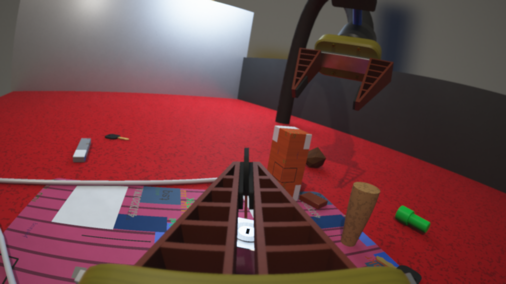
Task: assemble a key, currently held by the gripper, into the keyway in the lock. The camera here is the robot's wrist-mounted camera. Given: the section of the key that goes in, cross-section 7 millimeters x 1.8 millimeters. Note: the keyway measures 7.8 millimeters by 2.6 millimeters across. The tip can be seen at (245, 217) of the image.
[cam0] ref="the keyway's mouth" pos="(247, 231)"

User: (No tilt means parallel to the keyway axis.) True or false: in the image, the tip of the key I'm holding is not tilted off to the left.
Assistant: True

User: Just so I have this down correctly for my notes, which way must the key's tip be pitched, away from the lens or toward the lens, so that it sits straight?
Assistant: Toward

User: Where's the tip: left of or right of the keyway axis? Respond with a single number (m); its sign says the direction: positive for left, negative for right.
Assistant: 0.0028

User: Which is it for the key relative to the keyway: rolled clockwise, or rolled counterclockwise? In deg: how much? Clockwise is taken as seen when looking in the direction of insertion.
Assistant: Unclear from this view: somewhere between 4 deg clockwise and 40 deg counterclockwise. A closer look or another angle would help.

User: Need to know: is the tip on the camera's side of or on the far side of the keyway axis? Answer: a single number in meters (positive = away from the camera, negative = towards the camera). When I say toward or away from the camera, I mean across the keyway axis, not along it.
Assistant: -0.0097

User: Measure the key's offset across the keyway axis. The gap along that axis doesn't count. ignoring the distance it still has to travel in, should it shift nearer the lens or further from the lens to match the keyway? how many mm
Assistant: further from the lens, 9.7 mm
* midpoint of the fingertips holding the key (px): (246, 169)
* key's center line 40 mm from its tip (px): (246, 163)
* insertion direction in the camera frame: [-0.15, 0.96, 0.24]
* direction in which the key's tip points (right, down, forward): [-0.02, 0.93, 0.37]
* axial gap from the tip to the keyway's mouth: 0.0166 m
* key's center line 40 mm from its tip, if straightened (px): (255, 160)
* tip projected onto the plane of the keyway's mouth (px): (242, 238)
